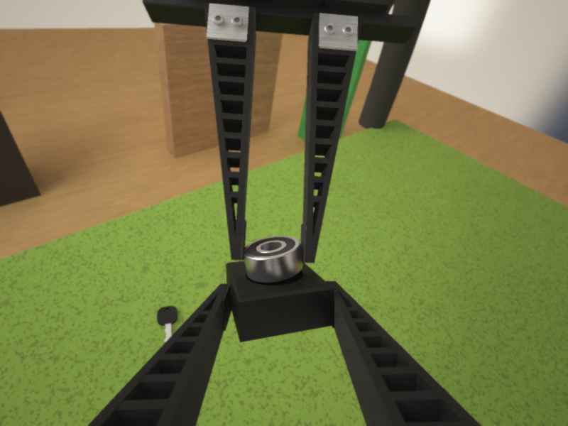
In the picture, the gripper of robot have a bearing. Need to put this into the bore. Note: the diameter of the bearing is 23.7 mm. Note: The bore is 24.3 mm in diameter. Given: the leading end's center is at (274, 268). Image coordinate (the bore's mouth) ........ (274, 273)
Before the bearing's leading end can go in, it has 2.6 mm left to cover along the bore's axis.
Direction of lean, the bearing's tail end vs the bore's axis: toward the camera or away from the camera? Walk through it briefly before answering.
If it were straight, the bearing would be seen about 71° from end-on
It's seen about 64° from end-on
Its tail end leans 71 - 64 = 7° toward the camera, so its leading end points away from the camera
Answer: Toward

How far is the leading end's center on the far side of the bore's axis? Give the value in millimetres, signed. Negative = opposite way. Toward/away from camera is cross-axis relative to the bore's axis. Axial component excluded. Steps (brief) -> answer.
Leading end at (274, 268), bore at (274, 273)
Gap along the axis ≈ 2.6 mm
Pushed straight in, it lands at (274, 273)
Its miss has a component of 0.0 px toward the camera
Scale that way ≈ 0.85 px/mm
Offset = 0.0 / 0.85 = 0.0 mm
Answer: 0.0

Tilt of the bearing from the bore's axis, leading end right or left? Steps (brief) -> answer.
Leading end at (274, 268)
10 mm back along its center line: (271, 246)
If it were straight, that would be at (274, 244)
The difference has a component of 3.0 px left
At about 2.43 px/mm, that's 3.0 / 2.43 = 1.2 mm
Its tail end leans asin(1.2 / 10) = 7° that way, so its leading end points right
Answer: Right
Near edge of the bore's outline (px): (275, 285)
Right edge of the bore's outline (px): (303, 273)
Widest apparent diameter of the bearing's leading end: 57 px
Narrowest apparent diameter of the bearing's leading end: 25 px
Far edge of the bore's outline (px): (274, 264)
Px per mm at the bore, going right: 2.4
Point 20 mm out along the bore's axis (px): (273, 227)
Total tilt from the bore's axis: 10°
